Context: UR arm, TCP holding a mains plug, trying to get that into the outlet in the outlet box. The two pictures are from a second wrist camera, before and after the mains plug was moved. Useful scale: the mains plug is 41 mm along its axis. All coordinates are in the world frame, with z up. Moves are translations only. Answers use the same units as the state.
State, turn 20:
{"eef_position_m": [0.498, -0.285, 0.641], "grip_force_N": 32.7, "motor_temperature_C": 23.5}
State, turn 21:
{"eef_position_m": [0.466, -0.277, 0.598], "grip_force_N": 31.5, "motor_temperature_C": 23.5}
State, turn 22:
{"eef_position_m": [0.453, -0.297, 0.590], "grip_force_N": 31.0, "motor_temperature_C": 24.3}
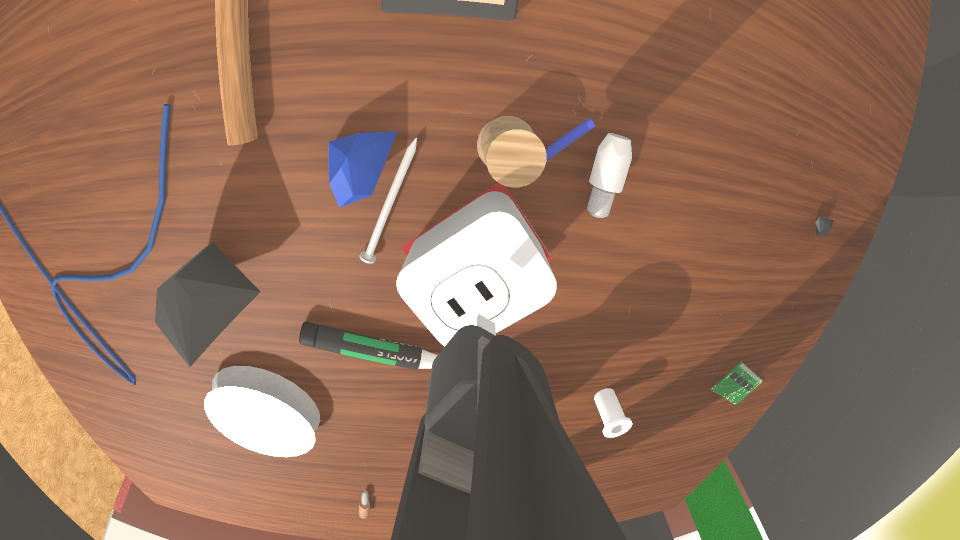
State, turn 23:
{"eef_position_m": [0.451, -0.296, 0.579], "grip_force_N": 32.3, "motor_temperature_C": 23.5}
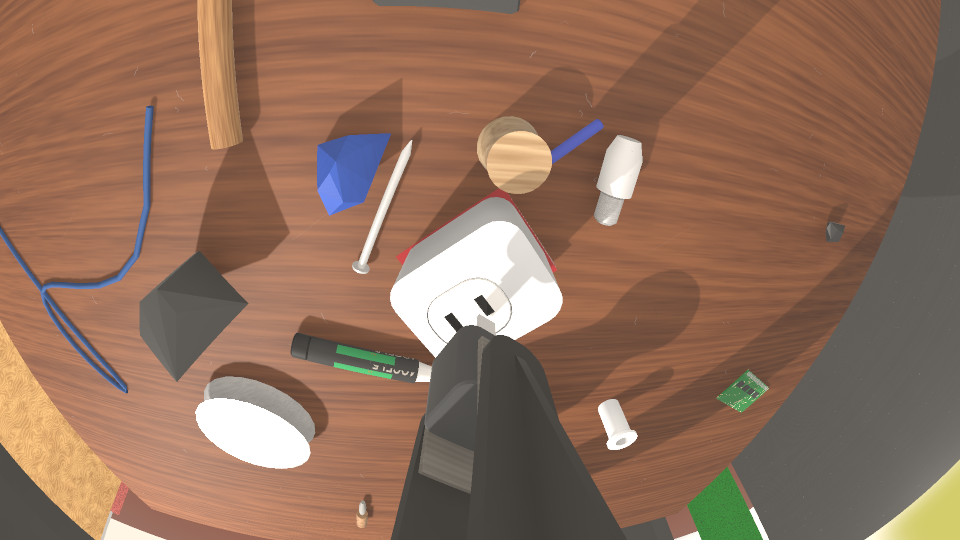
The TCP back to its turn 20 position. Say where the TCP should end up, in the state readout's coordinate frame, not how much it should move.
[0.498, -0.285, 0.641]
